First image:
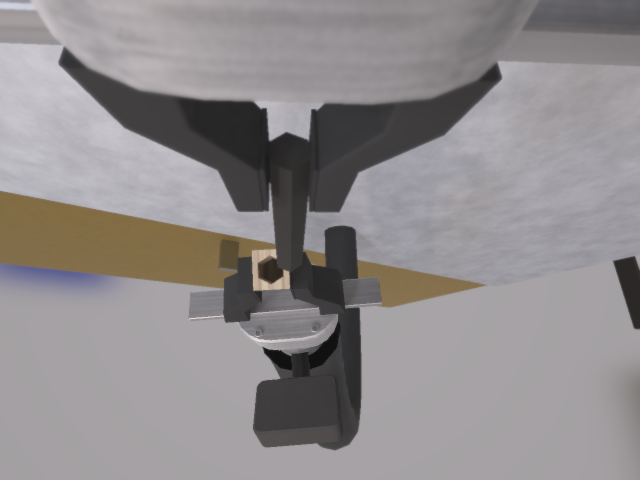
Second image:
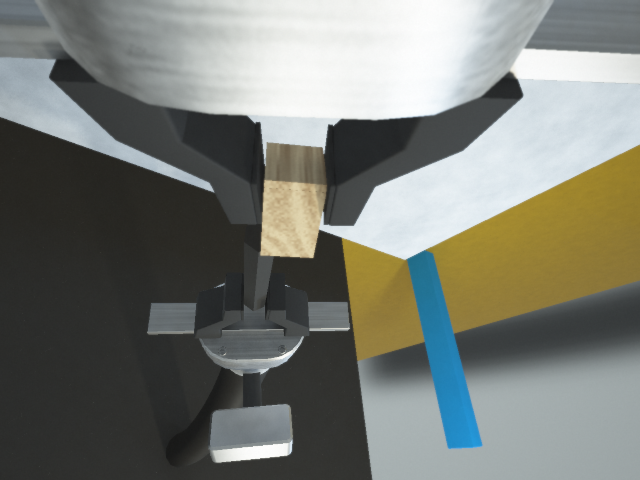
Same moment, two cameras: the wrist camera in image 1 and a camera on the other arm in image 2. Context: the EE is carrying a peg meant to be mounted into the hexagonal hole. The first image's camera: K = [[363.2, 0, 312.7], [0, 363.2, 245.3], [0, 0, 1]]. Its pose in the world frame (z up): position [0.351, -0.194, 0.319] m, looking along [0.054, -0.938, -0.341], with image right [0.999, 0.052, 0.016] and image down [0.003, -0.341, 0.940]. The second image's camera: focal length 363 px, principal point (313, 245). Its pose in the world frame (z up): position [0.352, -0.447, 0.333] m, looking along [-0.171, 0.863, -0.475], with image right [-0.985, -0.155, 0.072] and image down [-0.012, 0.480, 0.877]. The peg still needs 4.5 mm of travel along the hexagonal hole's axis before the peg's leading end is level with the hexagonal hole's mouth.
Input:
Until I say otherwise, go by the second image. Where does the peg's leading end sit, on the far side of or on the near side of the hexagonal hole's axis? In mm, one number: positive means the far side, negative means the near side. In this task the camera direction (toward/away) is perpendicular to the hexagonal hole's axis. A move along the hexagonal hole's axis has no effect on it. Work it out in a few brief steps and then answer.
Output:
Tip at (260, 236), hexagonal hole at (286, 235)
Gap along the axis ≈ 4.5 mm
Pushed straight in, it lands at (261, 226)
Its miss has a component of 7.6 px to the far side
Scale that way ≈ 2.17 px/mm
Offset = 7.6 / 2.17 = 3.5 mm
Answer: 3.5
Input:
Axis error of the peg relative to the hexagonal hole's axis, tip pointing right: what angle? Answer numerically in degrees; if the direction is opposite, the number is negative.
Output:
2
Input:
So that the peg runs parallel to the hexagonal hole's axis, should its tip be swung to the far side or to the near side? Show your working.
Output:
Tip at (260, 236)
50 mm back along its center line: (256, 285)
If it were straight, that would be at (256, 318)
The difference has a component of 29.8 px to the far side
At about 1.89 px/mm, that's 29.8 / 1.89 = 15.8 mm
Its rear end leans asin(15.8 / 50) = 18° that way, so its tip points to the near side
Answer: far side
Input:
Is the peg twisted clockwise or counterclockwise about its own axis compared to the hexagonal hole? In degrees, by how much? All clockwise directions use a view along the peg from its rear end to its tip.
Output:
counterclockwise, 4 degrees
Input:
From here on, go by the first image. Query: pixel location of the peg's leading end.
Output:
(288, 259)
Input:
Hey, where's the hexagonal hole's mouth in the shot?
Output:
(270, 269)
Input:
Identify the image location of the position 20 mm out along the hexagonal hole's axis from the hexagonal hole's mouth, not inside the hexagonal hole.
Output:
(267, 268)
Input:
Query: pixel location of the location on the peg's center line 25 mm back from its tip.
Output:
(289, 234)
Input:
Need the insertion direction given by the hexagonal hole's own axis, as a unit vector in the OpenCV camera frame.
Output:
[-0.06, 0.09, 0.99]
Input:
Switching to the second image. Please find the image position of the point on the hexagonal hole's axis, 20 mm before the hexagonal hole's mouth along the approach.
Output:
(282, 275)
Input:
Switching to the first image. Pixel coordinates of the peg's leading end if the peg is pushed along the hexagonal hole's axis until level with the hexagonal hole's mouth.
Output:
(289, 259)
